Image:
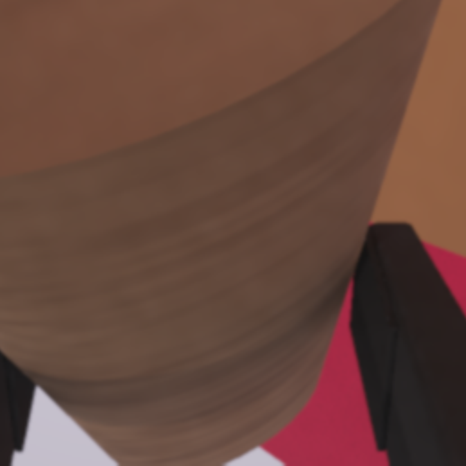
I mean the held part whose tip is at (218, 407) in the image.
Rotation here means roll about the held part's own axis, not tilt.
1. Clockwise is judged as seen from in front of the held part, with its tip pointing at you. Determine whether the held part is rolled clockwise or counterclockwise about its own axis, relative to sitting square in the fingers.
Clockwise
